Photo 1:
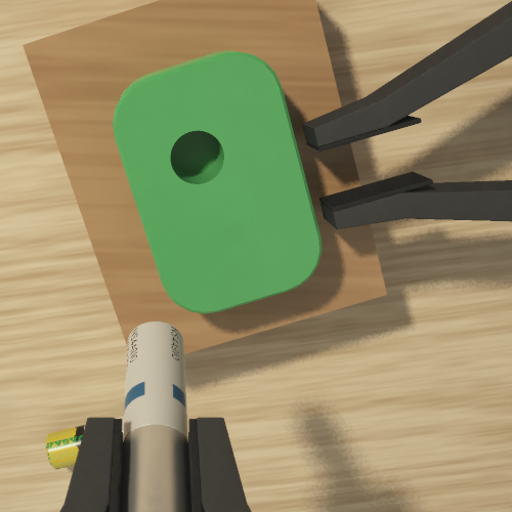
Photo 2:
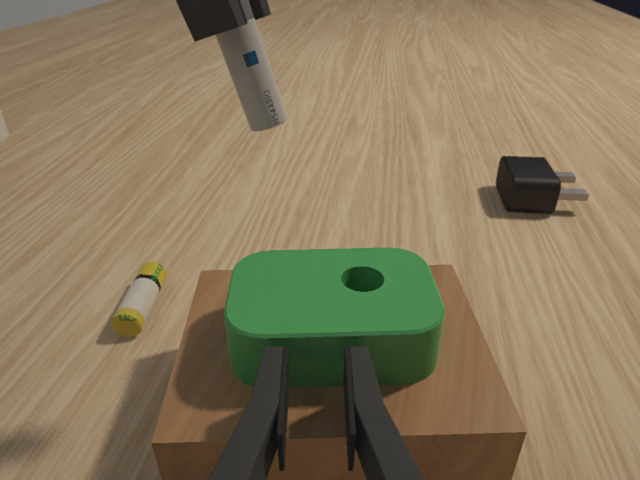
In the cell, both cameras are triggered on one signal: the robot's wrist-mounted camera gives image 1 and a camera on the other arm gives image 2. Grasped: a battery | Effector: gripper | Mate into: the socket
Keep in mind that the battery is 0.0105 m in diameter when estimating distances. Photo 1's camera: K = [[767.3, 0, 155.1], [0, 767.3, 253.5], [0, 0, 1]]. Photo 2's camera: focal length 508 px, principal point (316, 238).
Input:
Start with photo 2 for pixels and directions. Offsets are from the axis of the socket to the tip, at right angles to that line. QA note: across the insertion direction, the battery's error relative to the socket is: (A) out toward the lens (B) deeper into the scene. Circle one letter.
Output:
B
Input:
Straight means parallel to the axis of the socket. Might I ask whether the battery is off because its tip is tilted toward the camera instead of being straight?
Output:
Yes
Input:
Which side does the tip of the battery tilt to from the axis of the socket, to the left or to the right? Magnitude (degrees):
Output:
right, 17 degrees
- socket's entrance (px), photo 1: (197, 157)
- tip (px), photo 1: (155, 342)
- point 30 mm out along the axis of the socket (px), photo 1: (207, 181)
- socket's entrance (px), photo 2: (362, 278)
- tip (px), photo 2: (269, 124)
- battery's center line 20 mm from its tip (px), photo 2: (242, 49)
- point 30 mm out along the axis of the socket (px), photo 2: (367, 180)
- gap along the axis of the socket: 38.6 mm
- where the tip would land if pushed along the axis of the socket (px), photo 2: (277, 246)
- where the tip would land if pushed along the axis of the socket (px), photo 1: (153, 279)
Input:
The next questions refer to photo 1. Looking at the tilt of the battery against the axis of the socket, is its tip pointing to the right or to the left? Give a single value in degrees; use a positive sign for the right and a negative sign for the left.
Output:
+1
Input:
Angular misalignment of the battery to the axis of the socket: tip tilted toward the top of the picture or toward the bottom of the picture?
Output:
up
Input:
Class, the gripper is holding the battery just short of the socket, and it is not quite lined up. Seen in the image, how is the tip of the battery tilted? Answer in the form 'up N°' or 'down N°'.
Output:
up 18°
